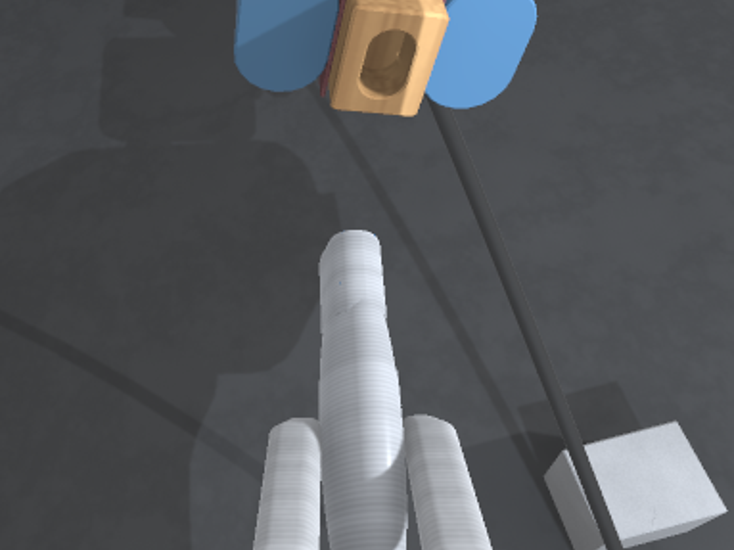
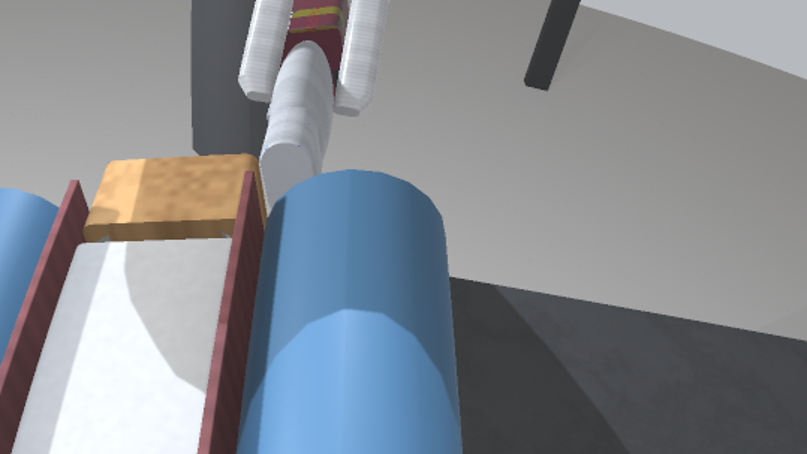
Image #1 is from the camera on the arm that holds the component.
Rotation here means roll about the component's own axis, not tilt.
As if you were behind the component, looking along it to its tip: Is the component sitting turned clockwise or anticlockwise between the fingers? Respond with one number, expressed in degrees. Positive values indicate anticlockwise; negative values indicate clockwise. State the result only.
-17.4
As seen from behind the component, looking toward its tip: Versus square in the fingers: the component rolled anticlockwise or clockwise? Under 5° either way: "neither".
clockwise
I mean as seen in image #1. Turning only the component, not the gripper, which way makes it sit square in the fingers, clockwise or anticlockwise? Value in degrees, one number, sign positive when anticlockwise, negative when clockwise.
17.4
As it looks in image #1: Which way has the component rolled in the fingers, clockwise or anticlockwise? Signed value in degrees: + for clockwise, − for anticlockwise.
17.4
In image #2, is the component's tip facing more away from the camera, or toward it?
toward
